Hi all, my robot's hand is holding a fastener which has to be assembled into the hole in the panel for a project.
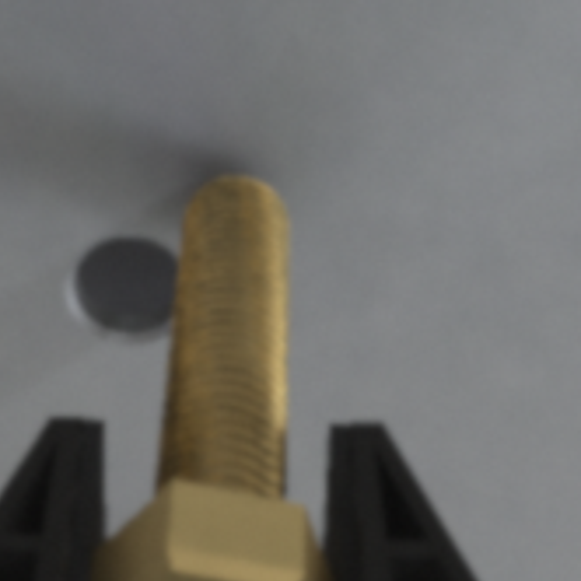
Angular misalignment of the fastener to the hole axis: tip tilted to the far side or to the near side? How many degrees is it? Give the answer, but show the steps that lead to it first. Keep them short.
If it were straight, the fastener would be seen about 29° from end-on
It's seen about 28° from end-on
Its rear end leans 29 - 28 = 1° to the near side, so its tip points to the far side
Final answer: Far side, 1°
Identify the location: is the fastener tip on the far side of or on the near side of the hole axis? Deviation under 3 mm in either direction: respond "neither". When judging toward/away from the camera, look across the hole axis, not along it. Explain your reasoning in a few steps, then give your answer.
Tip at [236, 220], hole at [129, 290]
Gap along the axis ≈ 2.3 mm
Pushed straight in, it lands at [236, 208]
Its miss has a component of 87.3 px to the near side
Scale that way ≈ 9.01 px/mm
Offset = 87.3 / 9.01 = 9.7 mm
Final answer: Near side
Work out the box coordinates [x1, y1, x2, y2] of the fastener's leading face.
[185, 175, 286, 265]
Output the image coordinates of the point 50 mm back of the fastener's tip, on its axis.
[217, 546]
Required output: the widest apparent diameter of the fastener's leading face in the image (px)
102 px
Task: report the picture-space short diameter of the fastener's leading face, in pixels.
90 px
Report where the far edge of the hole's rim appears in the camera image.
[127, 337]
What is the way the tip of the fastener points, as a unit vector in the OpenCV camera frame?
[0.02, -0.47, 0.88]
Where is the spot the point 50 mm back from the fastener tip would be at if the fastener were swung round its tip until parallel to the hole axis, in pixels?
[234, 563]
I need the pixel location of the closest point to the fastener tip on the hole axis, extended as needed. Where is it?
[128, 303]
